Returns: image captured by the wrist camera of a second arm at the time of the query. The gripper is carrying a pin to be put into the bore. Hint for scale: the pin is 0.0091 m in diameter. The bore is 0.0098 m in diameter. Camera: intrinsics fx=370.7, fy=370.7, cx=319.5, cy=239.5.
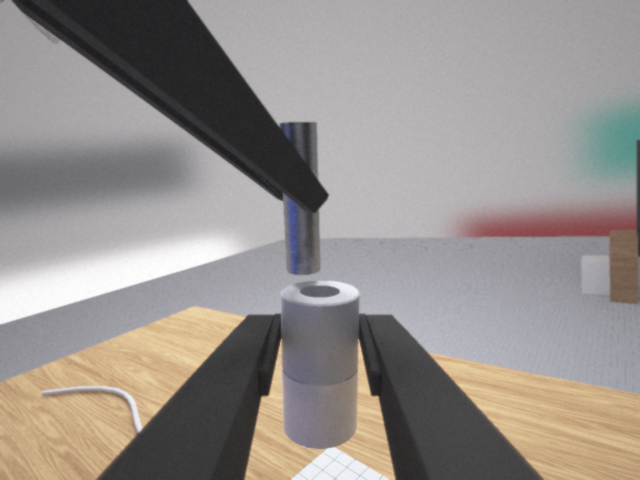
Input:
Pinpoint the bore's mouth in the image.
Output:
(319, 291)
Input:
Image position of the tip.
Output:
(303, 269)
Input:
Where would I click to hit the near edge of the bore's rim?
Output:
(320, 297)
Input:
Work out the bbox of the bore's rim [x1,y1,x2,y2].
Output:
[299, 285, 340, 297]
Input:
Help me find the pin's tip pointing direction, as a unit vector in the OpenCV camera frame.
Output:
[0.02, 0.97, 0.24]
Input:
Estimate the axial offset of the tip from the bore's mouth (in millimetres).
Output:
3 mm
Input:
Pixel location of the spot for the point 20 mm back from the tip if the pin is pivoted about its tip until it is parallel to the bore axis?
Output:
(303, 193)
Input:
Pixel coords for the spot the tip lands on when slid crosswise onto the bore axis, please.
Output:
(319, 279)
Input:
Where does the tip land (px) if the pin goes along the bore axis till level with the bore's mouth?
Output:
(303, 279)
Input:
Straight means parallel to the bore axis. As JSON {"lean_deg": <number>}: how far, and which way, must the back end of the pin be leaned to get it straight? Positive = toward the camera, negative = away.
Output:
{"lean_deg": -4.4}
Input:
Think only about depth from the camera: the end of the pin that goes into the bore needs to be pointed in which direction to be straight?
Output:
Toward the camera
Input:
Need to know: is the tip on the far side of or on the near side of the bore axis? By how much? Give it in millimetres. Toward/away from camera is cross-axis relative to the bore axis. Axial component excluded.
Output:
far side, 10 mm
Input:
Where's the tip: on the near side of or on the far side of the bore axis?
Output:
far side
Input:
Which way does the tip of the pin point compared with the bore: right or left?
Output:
Right
